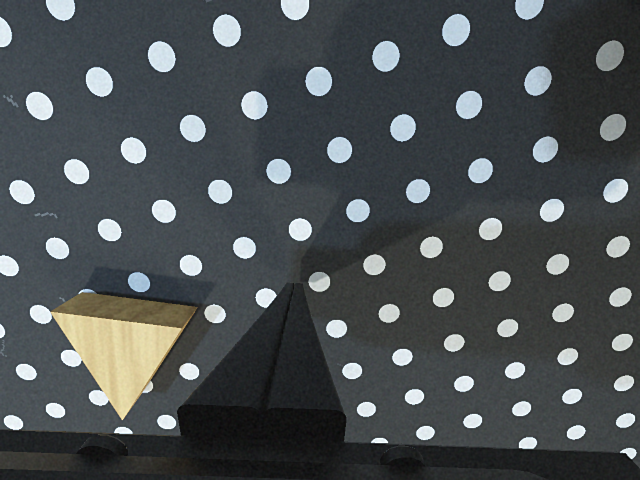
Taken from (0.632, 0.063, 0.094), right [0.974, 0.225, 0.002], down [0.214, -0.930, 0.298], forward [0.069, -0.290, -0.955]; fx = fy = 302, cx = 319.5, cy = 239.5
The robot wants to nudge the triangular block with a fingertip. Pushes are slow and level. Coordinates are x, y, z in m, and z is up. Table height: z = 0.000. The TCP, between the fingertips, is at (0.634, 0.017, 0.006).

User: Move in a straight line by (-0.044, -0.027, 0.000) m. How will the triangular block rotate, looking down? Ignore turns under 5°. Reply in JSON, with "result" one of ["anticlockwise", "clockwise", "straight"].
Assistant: {"result": "anticlockwise"}

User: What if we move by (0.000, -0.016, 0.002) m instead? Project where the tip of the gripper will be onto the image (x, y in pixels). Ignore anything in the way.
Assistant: (284, 339)
